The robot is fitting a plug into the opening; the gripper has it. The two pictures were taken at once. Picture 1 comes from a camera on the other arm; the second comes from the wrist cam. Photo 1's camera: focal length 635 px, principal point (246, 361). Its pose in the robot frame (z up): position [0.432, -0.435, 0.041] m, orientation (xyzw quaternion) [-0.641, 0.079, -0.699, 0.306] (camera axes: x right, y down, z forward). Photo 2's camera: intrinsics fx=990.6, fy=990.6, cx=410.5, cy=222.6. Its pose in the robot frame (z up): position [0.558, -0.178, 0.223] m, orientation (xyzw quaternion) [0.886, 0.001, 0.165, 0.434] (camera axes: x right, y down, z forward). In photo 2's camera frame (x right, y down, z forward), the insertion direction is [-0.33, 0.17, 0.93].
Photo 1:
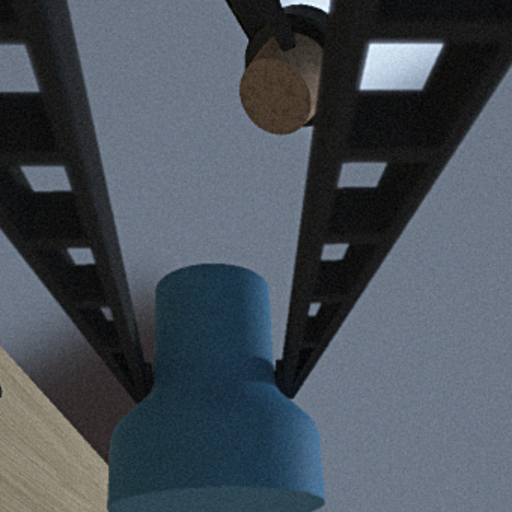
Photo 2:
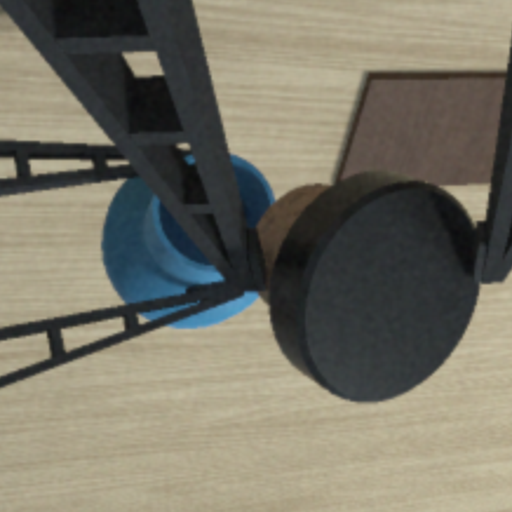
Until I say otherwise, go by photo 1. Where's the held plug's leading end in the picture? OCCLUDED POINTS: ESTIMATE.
(274, 98)
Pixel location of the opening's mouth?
(212, 293)
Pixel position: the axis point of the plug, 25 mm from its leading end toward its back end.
(303, 64)
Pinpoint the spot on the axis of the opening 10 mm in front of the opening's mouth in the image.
(211, 260)
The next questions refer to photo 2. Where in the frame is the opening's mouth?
(216, 210)
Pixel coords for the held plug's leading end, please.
(308, 250)
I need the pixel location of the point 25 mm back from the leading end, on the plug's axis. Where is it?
(393, 293)
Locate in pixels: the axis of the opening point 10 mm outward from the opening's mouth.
(222, 203)
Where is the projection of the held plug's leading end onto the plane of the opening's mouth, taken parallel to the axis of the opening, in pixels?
(242, 291)
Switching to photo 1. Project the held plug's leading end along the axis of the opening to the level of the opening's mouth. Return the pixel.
(289, 295)
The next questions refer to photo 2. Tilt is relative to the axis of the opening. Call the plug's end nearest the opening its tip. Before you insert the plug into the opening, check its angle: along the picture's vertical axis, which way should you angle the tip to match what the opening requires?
Down
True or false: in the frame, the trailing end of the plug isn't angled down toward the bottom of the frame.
False
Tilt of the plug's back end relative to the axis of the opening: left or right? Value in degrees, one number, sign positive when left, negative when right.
-20.8
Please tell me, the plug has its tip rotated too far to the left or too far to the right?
Too far to the left.
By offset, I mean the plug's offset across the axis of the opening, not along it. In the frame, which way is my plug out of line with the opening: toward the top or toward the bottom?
bottom
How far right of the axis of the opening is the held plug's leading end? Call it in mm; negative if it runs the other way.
7.1
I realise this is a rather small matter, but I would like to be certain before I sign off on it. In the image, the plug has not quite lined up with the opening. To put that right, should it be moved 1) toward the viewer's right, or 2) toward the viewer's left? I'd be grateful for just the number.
2
